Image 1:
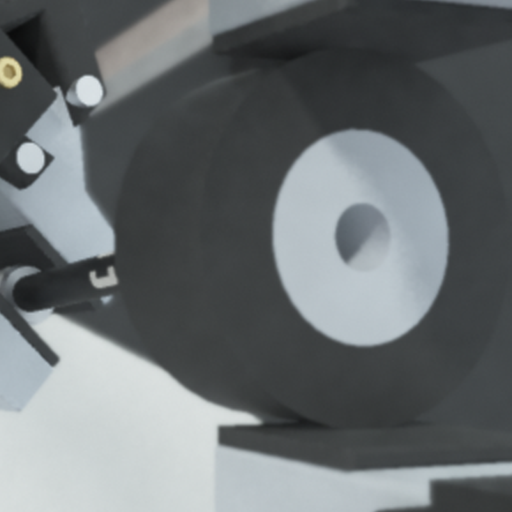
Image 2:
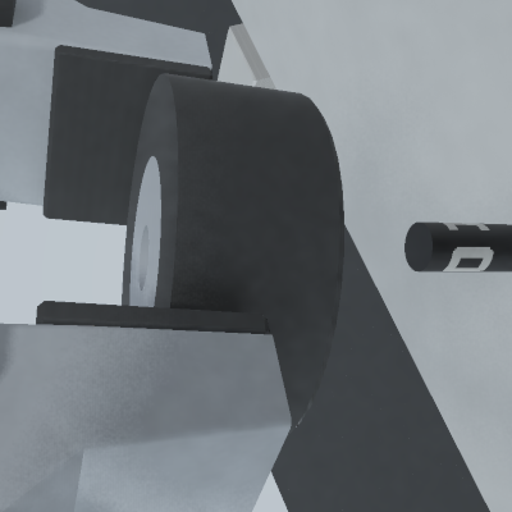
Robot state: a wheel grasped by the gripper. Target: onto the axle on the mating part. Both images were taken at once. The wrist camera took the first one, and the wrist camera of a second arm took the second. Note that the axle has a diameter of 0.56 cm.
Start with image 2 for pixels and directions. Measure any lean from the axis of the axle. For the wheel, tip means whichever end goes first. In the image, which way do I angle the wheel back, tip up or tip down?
Tip up
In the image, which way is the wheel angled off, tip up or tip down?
Tip down
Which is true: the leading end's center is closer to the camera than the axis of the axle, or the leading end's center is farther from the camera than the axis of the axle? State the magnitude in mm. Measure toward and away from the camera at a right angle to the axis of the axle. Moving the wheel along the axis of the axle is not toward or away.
2 mm farther
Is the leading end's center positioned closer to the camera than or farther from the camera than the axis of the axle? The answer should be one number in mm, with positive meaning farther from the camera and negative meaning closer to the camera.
+2
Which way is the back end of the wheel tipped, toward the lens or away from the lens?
Away from the lens
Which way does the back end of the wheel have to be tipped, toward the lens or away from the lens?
Toward the lens
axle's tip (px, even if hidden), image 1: [145, 265]
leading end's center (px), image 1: [256, 244]
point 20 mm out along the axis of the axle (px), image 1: [255, 238]
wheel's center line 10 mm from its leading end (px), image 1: [325, 239]
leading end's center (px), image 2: [280, 268]
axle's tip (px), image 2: [418, 246]
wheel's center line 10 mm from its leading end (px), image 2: [189, 261]
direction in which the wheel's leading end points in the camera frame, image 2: [0.96, 0.07, 0.27]
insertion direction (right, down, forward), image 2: [0.93, 0.00, 0.36]
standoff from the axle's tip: 16 mm
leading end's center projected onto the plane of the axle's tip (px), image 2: [407, 269]
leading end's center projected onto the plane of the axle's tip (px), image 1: [169, 265]
